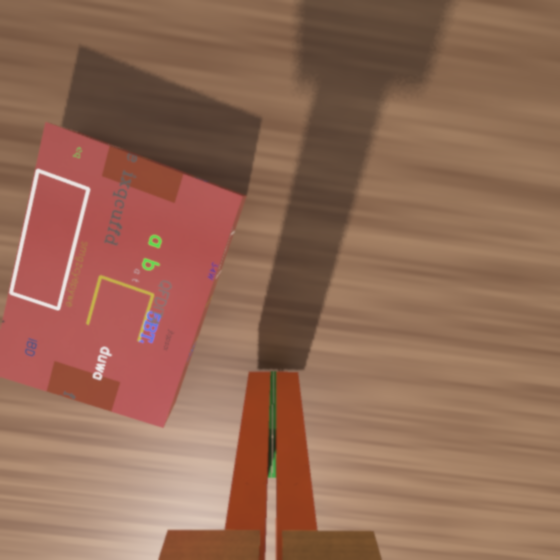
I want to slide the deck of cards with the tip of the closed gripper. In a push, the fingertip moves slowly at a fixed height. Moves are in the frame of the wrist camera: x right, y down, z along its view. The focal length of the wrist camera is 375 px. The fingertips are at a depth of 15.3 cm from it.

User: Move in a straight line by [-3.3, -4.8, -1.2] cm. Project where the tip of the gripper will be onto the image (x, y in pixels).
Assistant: [184, 272]

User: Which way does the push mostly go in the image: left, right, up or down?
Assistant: up

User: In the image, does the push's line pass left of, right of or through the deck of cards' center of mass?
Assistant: Right of it

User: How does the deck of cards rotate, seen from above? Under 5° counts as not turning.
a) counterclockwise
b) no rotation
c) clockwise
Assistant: a
